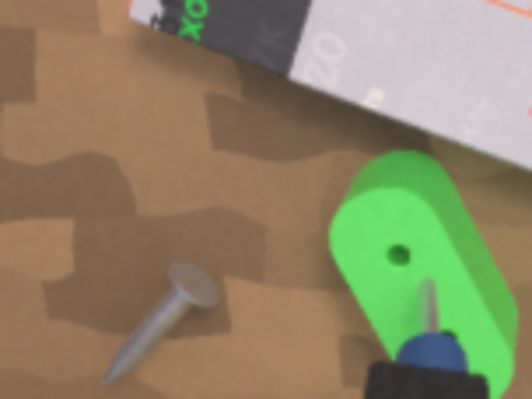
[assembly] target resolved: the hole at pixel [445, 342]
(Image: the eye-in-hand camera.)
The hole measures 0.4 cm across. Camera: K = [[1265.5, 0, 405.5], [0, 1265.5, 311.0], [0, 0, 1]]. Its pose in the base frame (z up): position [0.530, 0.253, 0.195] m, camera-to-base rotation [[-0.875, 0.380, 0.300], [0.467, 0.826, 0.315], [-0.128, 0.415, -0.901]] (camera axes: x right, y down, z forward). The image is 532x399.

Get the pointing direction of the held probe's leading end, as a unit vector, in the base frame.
[0.10, -0.09, -0.99]
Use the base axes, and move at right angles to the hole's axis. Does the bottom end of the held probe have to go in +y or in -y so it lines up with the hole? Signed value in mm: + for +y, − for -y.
+15.4
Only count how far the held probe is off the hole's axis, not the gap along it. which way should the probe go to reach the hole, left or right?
right
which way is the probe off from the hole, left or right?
left
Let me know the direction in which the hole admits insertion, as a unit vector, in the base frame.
[0.00, 0.00, -1.00]
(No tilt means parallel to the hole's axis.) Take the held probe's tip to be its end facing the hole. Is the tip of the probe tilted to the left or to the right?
The tip is tilted to the left.
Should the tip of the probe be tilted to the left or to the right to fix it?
The tip should be tilted to the right.
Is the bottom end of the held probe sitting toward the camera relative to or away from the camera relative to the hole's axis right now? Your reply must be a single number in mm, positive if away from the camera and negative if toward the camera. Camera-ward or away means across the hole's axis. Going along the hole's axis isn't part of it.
-15.3
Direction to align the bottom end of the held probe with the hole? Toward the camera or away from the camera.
away
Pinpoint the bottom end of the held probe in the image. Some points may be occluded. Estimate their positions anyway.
[427, 275]
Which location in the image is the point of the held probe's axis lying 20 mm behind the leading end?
[429, 332]
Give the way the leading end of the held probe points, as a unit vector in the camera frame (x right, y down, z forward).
[0.00, -0.45, 0.89]
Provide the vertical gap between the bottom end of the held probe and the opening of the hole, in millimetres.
8.6
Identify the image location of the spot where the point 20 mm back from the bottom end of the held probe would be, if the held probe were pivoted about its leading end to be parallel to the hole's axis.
[412, 327]
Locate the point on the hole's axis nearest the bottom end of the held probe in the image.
[440, 364]
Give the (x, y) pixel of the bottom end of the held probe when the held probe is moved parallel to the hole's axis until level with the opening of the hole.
[433, 256]
